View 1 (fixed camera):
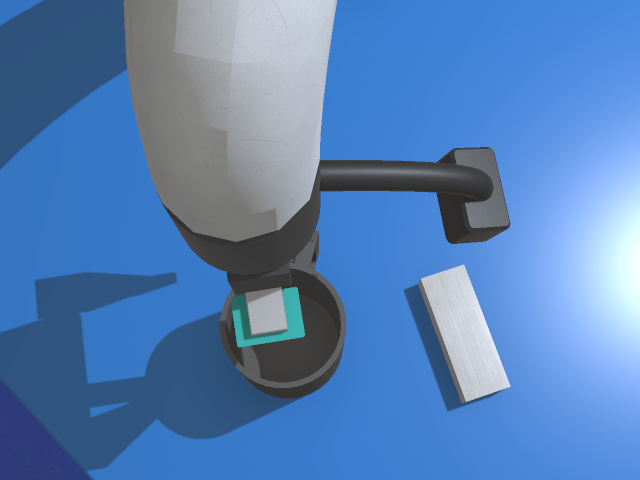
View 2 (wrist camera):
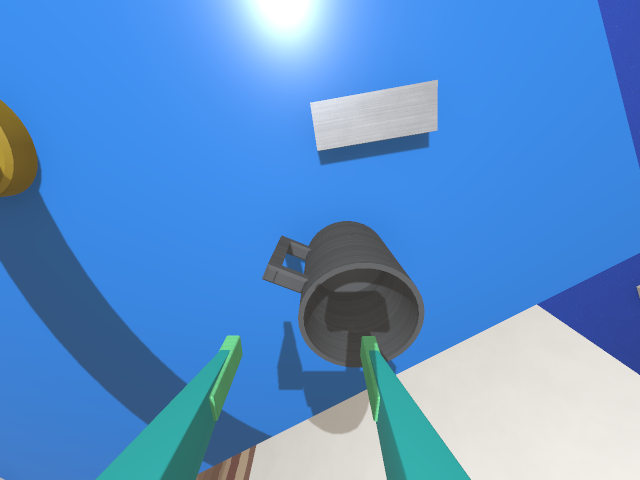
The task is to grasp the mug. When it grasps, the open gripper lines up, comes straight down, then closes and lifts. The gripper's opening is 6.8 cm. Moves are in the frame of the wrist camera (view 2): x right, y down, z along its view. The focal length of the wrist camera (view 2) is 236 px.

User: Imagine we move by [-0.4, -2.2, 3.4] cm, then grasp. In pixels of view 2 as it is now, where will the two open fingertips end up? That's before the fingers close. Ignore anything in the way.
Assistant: [252, 293] and [347, 294]

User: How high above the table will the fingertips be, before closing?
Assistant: 6.9 cm

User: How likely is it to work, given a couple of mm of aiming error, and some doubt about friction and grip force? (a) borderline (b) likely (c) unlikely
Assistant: b

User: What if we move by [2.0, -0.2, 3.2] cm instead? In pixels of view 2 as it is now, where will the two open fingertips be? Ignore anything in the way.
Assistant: [284, 322] and [380, 323]

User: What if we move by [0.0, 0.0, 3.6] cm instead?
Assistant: [258, 323] and [352, 323]

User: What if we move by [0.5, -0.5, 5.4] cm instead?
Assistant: [270, 308] and [355, 309]

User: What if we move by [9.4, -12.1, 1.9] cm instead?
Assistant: [396, 147] and [500, 148]
